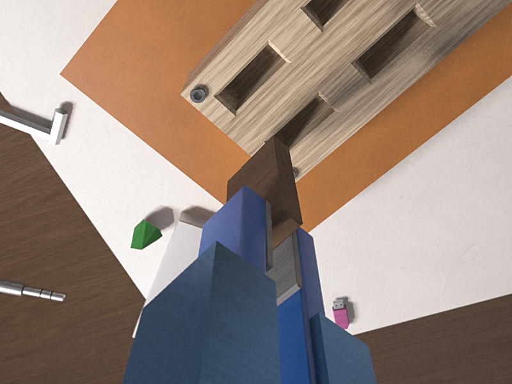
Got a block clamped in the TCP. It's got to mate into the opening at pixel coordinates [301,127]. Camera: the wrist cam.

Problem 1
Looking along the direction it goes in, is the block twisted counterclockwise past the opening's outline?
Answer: Yes.
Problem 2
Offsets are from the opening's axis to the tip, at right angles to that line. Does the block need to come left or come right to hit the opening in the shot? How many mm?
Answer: Right, 20.5 mm
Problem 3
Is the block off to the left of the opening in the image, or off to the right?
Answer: It's off to the left.
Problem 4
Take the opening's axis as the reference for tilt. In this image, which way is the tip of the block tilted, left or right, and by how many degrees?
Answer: Left, 2 degrees
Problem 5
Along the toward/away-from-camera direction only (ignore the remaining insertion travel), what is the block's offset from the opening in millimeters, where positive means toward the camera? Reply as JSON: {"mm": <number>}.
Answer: {"mm": -7.3}
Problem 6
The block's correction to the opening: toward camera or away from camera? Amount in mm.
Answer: Toward camera, 7.3 mm.
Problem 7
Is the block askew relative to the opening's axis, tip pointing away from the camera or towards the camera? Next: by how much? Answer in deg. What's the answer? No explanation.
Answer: away, 1 degree
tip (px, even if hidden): (257, 164)
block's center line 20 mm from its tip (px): (258, 187)
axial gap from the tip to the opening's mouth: 18.1 mm
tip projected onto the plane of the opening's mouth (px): (257, 145)
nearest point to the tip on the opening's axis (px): (304, 144)
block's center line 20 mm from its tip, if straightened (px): (257, 188)
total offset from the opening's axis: 21.8 mm
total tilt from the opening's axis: 2 degrees
